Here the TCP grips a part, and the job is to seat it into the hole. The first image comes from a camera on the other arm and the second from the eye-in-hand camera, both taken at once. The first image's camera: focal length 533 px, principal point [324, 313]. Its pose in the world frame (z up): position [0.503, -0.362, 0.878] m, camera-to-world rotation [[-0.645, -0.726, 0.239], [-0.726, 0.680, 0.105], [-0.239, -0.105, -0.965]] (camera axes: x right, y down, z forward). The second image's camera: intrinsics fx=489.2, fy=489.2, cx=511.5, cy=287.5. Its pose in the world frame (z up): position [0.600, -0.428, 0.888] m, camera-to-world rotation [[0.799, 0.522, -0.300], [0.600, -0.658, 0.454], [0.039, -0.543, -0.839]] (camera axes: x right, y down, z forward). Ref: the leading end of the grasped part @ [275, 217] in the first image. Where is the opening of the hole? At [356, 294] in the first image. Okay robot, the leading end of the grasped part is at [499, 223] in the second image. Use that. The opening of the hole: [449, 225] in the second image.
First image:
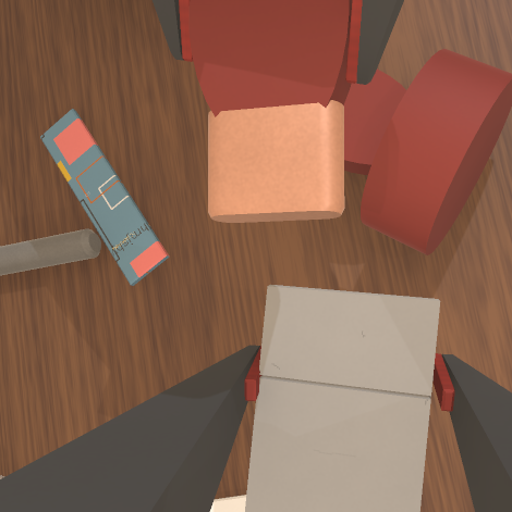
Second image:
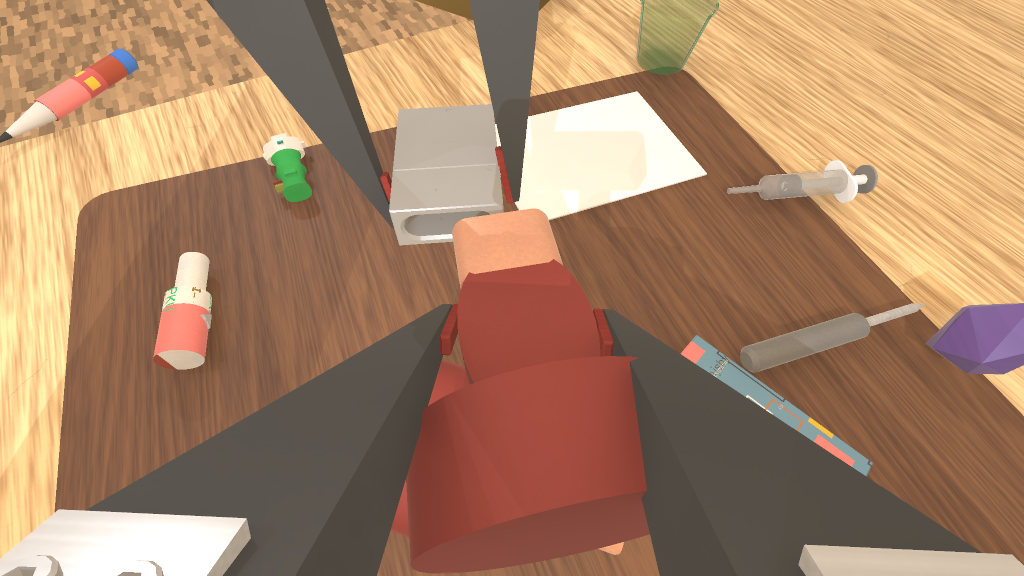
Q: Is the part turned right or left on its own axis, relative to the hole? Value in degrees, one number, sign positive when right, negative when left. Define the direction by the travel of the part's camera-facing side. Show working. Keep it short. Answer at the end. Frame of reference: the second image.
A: Across its tip, its midline runs from [454, 230] to [543, 216]
Matched to the hole, that would run from [454, 229] to [543, 217]
So it's rolled about 0°
Answer: 0

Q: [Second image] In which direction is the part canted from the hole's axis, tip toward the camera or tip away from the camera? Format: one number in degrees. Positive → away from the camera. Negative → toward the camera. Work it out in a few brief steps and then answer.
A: Tip at [499, 223]
50 mm back along its center line: [538, 386]
If it were straight, that would be at [515, 390]
The difference has a component of 1.3 px toward the camera
At about 2.02 px/mm, that's 1.3 / 2.02 = 0.6 mm
Its rear end leans asin(0.6 / 50) = 1° that way, so its tip points away from the camera
Answer: 1

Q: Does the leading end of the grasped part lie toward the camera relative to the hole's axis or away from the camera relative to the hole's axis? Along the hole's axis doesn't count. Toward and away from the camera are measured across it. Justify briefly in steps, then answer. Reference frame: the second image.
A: The second image: tip at [499, 223], hole at [449, 225]
The first image: tip at [275, 217], hole at [356, 294]
Let g be the gap along the axis, d the offset away from the second image's camera, and s the offset to the right in the second image
s ≈ 14.7 mm
In the second image it looks -0.8 mm out along the axis: 0.72 g + 0.69 d - 0.05 s = -0.8
In the first image it looks 13.2 mm out along the axis: 1.0 g - 0.05 d - 0.01 s = 13.2
Solving: g = 12.7 mm, d = -13.3 mm
Answer: Toward

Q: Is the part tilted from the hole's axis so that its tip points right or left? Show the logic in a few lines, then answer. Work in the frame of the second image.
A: Tip at [499, 223]
50 mm back along its center line: [538, 386]
If it were straight, that would be at [515, 390]
The difference has a component of 23.2 px right
At about 4.61 px/mm, that's 23.2 / 4.61 = 5.0 mm
Its rear end leans asin(5.0 / 50) = 6° that way, so its tip points left
Answer: Left

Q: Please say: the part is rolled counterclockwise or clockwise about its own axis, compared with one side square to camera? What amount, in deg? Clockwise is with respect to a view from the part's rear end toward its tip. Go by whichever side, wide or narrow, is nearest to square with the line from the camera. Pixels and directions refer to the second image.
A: Clockwise, 7°
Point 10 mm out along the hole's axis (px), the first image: [361, 246]
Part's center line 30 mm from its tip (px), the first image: [275, 62]
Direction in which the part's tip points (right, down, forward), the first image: [0.00, 1.00, -0.03]
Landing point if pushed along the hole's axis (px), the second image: [496, 192]
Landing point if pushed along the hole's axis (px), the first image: [268, 282]

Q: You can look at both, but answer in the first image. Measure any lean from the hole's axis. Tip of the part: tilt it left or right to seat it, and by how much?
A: Left by 6°

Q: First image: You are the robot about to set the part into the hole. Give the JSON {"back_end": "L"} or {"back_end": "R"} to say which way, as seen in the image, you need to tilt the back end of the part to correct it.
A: {"back_end": "R"}
